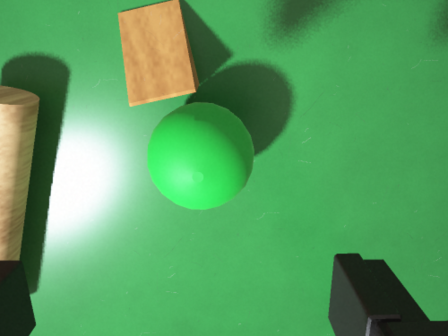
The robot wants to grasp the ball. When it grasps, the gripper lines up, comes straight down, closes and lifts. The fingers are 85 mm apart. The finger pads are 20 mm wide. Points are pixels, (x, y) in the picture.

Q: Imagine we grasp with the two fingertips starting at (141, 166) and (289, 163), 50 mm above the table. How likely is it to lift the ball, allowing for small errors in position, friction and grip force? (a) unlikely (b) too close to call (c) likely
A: b
